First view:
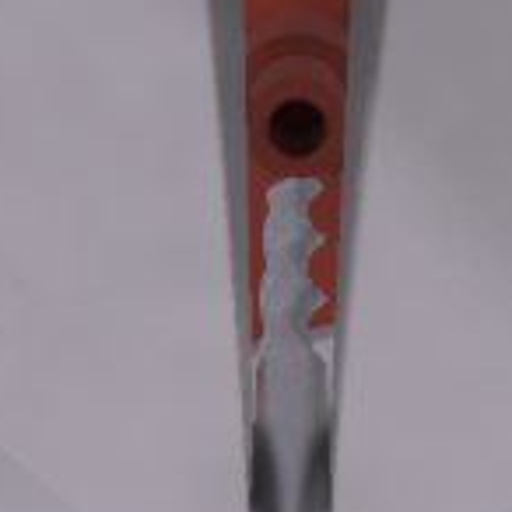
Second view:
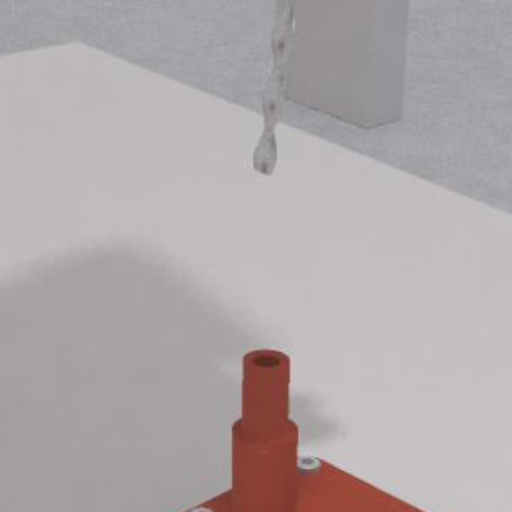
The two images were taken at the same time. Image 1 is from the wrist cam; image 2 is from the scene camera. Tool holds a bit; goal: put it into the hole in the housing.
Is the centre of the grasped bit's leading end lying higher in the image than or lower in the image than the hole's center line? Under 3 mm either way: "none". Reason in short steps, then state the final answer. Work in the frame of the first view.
Leading end at (294, 190), hole at (297, 129)
Gap along the axis ≈ 37.7 mm
Pushed straight in, it lands at (297, 113)
Its miss has a component of 16.1 px toward the top of the picture
Scale that way ≈ 11.43 px/mm
Offset = 16.1 / 11.43 = 1.4 mm
Answer: none

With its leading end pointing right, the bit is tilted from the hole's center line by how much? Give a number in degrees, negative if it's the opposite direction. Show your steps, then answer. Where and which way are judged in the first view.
Leading end at (294, 190)
30 mm back along its center line: (292, 362)
If it were straight, that would be at (291, 285)
The difference has a component of 0.4 px right
At about 17.33 px/mm, that's 0.4 / 17.33 = 0.0 mm
Its tail end leans asin(0.0 / 30) = 0° that way
Answer: 0

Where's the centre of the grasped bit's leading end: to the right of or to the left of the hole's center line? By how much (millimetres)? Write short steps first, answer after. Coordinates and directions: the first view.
Leading end at (294, 190), hole at (297, 129)
Gap along the axis ≈ 37.7 mm
Pushed straight in, it lands at (297, 113)
Its miss has a component of 0.1 px left
Scale that way ≈ 11.31 px/mm
Offset = 0.1 / 11.31 = 0.0 mm
Answer: 0.0 mm

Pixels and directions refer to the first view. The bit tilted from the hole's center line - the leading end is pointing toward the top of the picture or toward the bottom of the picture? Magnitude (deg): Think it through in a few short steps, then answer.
Leading end at (294, 190)
30 mm back along its center line: (292, 362)
If it were straight, that would be at (291, 285)
The difference has a component of 79.5 px toward the bottom of the picture
At about 16.87 px/mm, that's 79.5 / 16.87 = 4.7 mm
Its tail end leans asin(4.7 / 30) = 9° that way, so its leading end points toward the top of the picture
Answer: up, 9 deg
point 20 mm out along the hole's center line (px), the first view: (296, 167)
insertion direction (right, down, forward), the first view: [0.01, -0.37, 0.93]
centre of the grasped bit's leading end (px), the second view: (262, 171)
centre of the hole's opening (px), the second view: (266, 360)
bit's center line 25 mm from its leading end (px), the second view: (284, 27)
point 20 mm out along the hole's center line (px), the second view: (267, 263)
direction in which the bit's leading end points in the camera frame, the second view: [-0.18, 0.85, 0.49]
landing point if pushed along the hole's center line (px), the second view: (260, 361)

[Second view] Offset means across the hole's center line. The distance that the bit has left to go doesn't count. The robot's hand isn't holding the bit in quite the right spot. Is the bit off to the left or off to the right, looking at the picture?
It's off to the left.

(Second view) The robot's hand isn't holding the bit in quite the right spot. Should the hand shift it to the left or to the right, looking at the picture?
It should shift it to the right.
